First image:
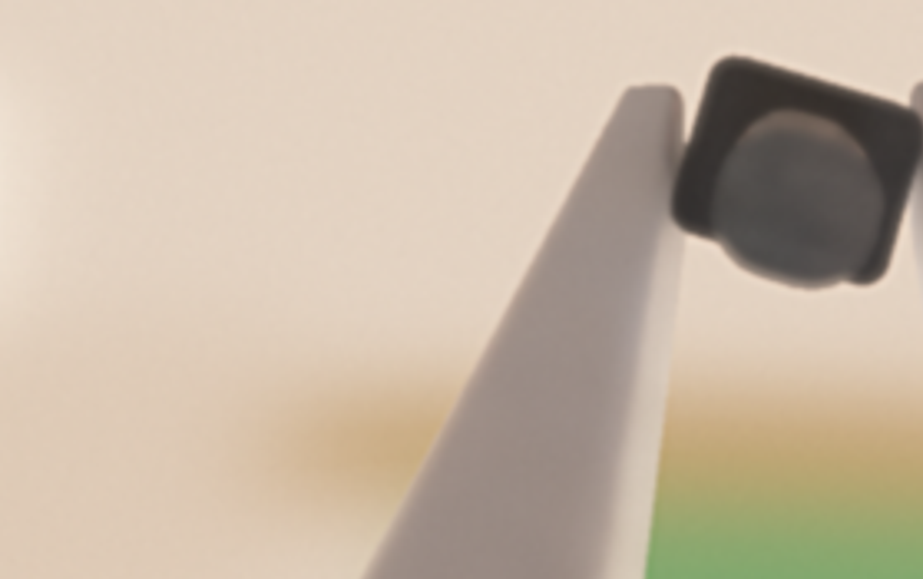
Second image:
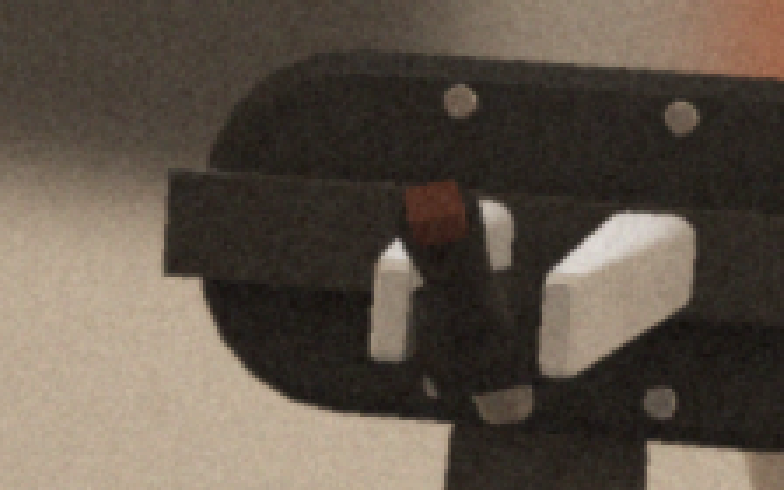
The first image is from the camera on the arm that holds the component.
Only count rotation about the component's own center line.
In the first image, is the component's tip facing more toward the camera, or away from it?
away
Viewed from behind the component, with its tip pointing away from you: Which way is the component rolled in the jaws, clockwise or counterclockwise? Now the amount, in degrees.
clockwise, 18°
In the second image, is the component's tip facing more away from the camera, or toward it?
toward
